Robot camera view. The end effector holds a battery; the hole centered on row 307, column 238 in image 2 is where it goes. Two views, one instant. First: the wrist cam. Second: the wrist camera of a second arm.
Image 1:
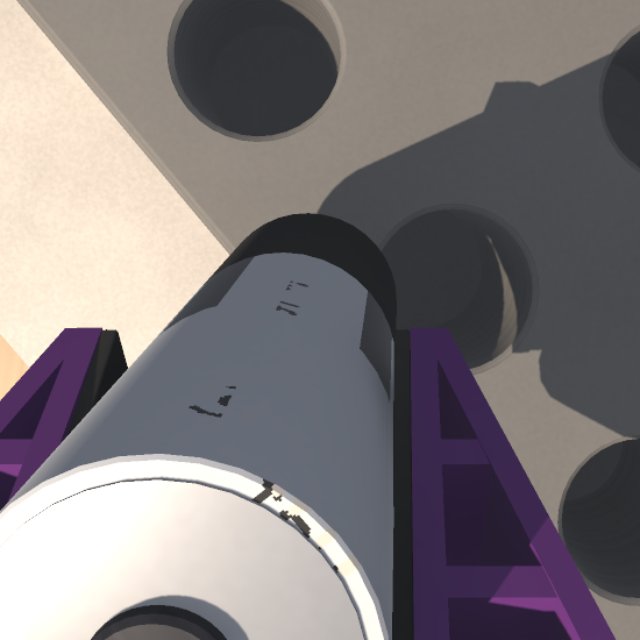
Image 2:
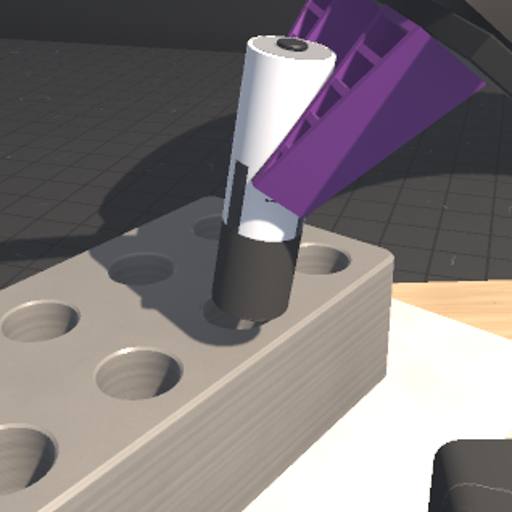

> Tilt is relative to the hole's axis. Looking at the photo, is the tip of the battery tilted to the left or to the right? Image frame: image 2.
To the left.

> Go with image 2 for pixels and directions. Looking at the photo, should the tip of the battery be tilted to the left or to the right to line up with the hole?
To the right.

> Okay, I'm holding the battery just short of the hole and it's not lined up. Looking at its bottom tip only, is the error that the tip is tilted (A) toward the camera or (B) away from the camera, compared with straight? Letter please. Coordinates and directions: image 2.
B

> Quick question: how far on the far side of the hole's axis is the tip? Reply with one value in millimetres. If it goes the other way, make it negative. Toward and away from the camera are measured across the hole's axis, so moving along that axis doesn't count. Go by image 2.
-19.1

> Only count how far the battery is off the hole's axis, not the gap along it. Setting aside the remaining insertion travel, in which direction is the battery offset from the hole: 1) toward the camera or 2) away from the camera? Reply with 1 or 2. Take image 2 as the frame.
1
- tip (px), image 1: x=308, y=299
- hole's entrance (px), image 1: x=453, y=290
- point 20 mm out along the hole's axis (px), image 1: x=477, y=309
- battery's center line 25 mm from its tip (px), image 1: x=283, y=365
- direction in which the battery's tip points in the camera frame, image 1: [0.00, -0.14, 0.99]
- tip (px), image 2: x=249, y=299
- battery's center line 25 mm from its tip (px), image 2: x=263, y=217
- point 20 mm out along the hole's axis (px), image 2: x=237, y=247
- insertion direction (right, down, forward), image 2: [0.02, 0.93, 0.36]
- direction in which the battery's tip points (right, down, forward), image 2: [-0.13, 0.90, 0.41]
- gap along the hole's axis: 13.8 mm
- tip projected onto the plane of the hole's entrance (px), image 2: x=250, y=343
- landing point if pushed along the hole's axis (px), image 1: x=310, y=287

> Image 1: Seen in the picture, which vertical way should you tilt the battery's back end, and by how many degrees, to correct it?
Up, 7.7°

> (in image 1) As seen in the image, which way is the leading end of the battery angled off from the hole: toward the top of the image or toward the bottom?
top
